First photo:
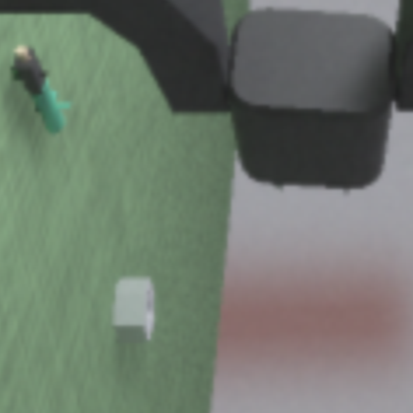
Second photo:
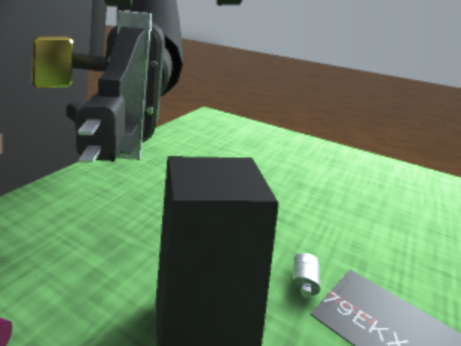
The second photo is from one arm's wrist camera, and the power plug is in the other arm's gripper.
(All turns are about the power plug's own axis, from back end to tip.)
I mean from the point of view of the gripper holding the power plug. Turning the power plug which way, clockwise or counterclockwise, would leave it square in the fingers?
Counterclockwise
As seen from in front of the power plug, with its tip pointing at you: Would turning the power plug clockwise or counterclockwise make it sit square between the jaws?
Clockwise
